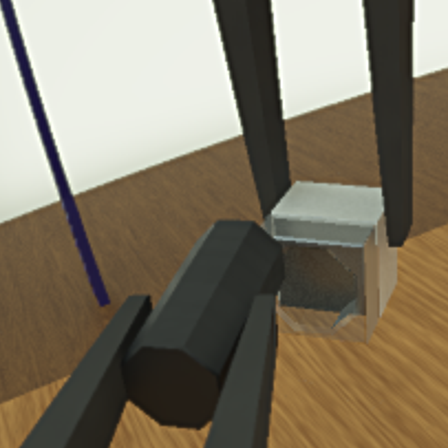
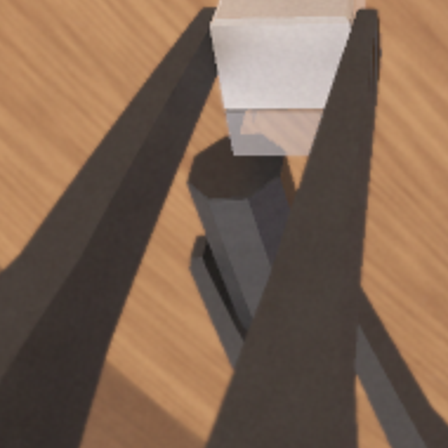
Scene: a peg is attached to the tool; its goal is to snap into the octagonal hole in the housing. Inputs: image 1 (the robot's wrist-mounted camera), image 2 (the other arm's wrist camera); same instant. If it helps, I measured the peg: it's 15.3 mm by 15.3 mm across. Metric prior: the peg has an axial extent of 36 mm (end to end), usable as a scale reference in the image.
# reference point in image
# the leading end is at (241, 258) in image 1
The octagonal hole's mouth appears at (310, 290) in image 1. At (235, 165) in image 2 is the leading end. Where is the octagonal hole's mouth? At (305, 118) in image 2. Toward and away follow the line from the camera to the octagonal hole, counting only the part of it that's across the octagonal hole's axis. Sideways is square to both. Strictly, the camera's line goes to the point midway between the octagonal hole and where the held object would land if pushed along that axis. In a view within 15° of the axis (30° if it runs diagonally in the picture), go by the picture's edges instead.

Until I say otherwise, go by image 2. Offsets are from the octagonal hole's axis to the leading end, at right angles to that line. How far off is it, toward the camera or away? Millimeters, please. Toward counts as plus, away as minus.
+4.4 mm
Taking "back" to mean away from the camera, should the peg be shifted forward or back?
back
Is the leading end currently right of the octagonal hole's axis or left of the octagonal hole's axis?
left
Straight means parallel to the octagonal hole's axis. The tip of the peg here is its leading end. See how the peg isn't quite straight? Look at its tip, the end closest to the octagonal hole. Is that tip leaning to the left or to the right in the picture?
Left
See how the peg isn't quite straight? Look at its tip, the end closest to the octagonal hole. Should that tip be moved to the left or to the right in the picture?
Right
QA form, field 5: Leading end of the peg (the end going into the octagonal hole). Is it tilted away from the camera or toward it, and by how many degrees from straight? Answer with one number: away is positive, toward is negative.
-2°
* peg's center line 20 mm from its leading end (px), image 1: (204, 325)
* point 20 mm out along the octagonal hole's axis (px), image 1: (271, 353)
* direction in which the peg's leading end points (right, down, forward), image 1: [0.13, -0.56, 0.82]
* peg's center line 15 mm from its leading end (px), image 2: (257, 232)
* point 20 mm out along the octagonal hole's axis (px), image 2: (319, 212)
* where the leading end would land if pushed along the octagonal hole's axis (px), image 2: (231, 146)
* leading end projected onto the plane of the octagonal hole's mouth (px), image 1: (249, 248)
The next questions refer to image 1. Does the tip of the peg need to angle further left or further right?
Further right
